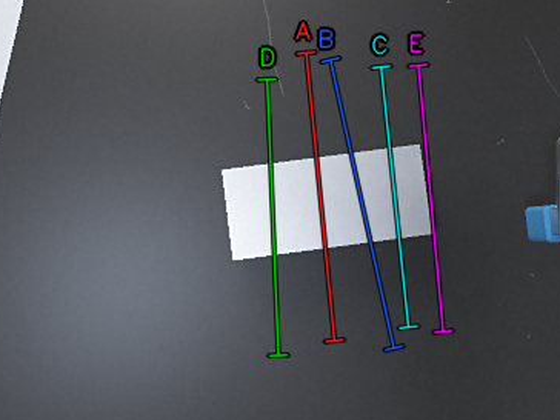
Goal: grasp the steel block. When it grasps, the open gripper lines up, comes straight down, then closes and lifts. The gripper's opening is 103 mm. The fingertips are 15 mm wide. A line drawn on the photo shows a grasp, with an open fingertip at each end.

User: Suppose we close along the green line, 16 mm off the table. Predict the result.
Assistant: It's held firmly, and lifts cleanly.
